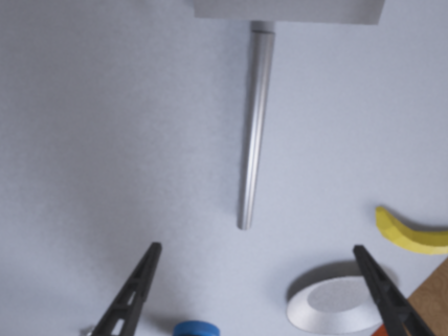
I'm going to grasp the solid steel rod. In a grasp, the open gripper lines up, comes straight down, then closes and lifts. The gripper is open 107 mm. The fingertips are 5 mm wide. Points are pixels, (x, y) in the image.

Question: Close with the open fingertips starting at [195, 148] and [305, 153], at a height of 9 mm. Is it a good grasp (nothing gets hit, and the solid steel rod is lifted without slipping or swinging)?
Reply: Yes
